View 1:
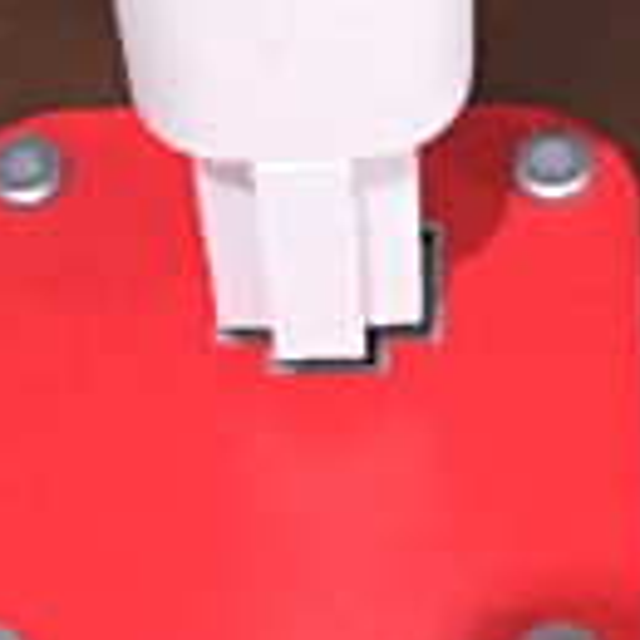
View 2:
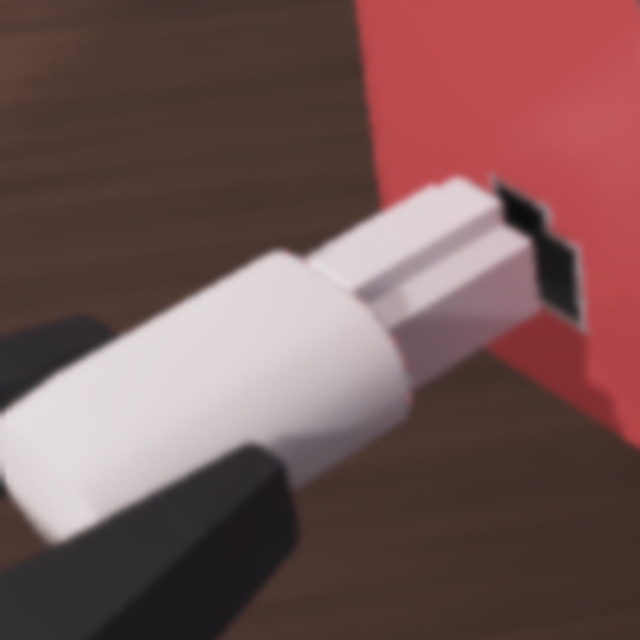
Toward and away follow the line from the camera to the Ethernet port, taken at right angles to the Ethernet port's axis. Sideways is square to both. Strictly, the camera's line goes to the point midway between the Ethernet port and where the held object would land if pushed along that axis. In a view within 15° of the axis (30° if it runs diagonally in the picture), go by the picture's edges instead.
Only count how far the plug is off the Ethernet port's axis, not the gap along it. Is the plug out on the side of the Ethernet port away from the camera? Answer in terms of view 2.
No
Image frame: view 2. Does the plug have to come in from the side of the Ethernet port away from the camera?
No
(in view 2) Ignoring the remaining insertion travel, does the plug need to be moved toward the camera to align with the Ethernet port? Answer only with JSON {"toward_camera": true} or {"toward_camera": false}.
{"toward_camera": false}
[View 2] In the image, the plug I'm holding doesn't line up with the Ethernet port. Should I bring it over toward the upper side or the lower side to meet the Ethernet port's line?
lower
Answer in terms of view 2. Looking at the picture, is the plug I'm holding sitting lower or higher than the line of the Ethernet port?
higher
